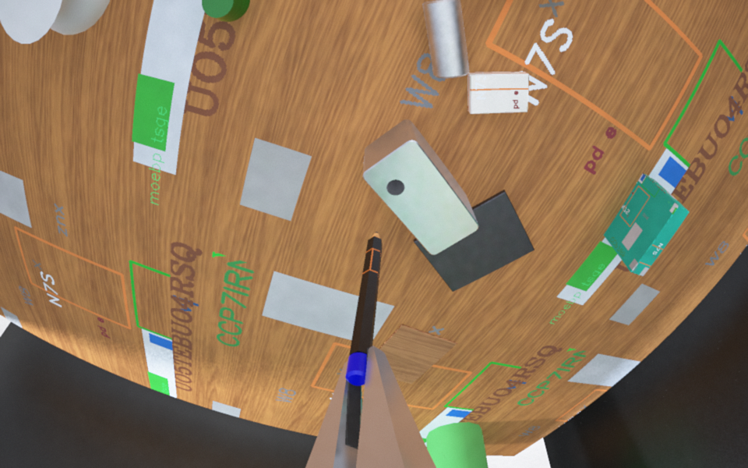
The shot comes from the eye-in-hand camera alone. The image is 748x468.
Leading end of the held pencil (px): [376, 232]
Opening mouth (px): [395, 187]
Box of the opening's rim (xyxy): [386, 179, 404, 195]
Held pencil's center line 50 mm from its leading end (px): [369, 286]
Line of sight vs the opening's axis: 28°
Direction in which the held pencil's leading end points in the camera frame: [0.07, -0.50, 0.87]
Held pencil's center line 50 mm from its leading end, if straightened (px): [376, 294]

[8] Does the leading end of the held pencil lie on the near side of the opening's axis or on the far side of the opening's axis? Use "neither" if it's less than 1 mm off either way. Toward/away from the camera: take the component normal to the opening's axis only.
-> Far side

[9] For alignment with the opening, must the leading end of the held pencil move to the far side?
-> No

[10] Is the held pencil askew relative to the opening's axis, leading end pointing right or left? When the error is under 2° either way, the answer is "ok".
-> Right

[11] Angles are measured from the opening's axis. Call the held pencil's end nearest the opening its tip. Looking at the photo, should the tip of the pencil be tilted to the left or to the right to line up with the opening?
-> To the left.
